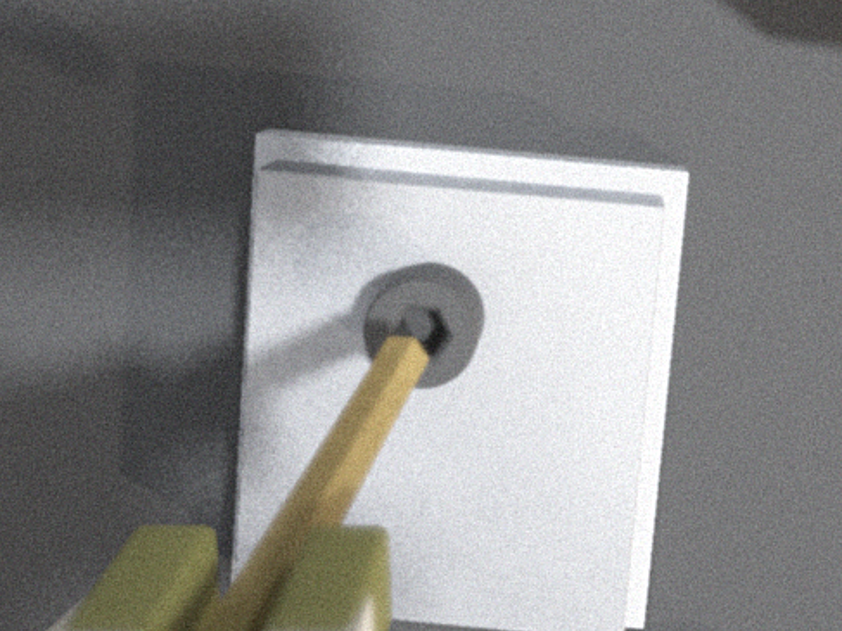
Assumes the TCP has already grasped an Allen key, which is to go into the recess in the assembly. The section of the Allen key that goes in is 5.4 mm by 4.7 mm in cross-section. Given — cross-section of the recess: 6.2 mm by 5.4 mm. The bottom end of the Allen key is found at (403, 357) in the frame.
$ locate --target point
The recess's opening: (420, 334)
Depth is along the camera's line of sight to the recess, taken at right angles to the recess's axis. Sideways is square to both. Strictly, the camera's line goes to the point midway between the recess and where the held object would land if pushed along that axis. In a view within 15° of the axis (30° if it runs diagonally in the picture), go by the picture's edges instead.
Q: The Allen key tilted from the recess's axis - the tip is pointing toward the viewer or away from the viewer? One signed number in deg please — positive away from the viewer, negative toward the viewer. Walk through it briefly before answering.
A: Tip at (403, 357)
30 mm back along its center line: (308, 520)
If it were straight, that would be at (332, 479)
The difference has a component of 49.7 px away from the viewer
At about 12.28 px/mm, that's 49.7 / 12.28 = 4.0 mm
Its back end leans asin(4.0 / 30) = 8° that way, so its tip points toward the viewer
Answer: -8
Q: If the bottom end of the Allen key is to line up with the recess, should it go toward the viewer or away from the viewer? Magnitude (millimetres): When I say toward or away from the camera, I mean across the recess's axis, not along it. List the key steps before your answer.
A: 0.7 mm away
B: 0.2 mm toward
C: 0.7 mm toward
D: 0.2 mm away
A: Tip at (403, 357), recess at (420, 334)
Gap along the axis ≈ 10.6 mm
Pushed straight in, it lands at (420, 327)
Its miss has a component of 6.4 px toward the viewer
Scale that way ≈ 8.64 px/mm
Offset = 6.4 / 8.64 = 0.7 mm
Answer: A
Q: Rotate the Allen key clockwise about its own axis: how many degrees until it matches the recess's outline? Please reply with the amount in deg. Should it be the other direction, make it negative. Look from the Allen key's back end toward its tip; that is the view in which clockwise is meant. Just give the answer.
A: 5
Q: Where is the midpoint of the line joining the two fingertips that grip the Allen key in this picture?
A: (264, 572)
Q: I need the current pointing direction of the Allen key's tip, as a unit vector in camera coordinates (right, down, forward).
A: [0.09, -0.23, 0.97]
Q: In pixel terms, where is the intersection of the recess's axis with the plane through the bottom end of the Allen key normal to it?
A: (402, 364)
